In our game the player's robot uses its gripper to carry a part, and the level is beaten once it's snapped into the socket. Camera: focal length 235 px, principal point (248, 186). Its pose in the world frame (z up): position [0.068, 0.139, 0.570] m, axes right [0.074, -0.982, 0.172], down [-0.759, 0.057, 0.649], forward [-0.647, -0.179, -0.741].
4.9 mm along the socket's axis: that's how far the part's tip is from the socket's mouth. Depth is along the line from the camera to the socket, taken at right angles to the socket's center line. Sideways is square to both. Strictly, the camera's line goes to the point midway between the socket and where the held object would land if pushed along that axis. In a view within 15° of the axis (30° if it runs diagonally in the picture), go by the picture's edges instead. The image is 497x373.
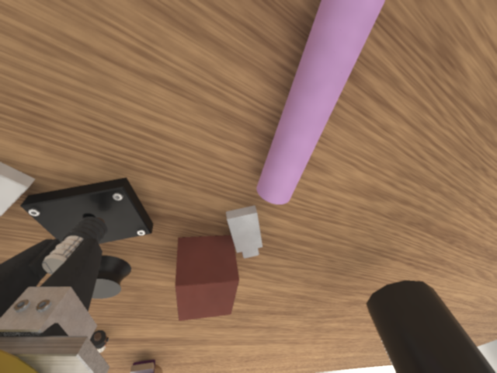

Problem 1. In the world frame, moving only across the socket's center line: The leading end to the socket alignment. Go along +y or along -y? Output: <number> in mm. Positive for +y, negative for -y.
8

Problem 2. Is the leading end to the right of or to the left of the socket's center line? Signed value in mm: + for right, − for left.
7

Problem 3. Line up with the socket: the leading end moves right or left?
left

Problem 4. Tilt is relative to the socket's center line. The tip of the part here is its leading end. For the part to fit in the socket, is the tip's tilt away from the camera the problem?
Yes

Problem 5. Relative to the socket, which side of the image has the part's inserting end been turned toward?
Right

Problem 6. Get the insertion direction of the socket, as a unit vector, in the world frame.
[0.00, 0.00, -1.00]

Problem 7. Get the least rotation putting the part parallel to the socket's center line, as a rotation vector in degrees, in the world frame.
[10, -14, 0]

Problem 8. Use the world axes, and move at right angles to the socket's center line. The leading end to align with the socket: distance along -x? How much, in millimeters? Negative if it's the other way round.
0

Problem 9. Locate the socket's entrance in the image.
(89, 217)

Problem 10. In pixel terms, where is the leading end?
(99, 221)

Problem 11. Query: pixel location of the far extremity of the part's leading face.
(97, 225)

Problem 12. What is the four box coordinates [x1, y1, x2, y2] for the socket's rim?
[82, 213, 95, 221]

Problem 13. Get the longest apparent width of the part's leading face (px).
12 px

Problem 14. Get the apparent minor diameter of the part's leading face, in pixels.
8 px

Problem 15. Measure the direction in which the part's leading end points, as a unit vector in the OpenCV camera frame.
[-0.02, -0.44, 0.90]

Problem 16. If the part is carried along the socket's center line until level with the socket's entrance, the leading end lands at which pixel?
(101, 216)

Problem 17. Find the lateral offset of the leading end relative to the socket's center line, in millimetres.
8 mm
